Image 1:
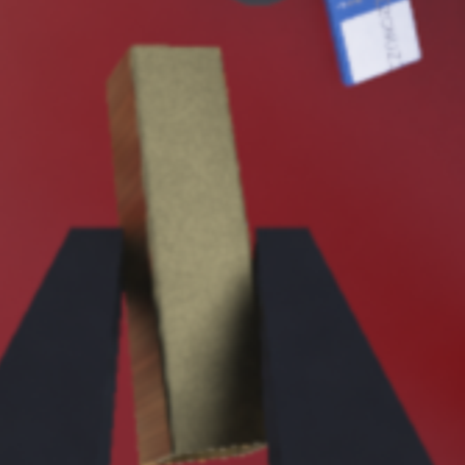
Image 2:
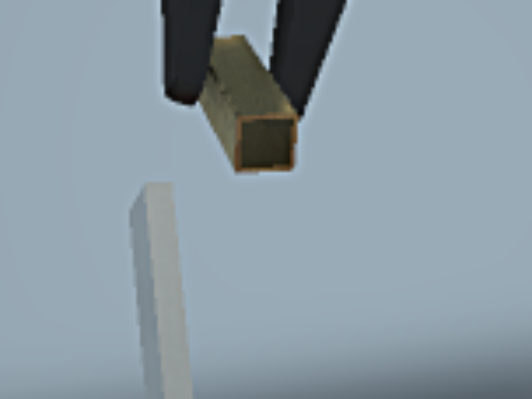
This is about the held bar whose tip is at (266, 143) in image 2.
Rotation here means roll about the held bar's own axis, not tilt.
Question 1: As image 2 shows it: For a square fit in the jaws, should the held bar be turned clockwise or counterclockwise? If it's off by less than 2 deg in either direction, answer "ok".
clockwise

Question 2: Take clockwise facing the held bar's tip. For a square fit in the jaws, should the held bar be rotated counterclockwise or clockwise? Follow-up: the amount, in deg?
18 deg clockwise

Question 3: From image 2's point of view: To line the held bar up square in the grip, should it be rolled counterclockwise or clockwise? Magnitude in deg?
18 deg clockwise

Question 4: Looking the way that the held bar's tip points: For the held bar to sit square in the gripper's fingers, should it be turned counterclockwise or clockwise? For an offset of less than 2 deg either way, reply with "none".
counterclockwise

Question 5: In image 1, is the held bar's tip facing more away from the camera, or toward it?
away
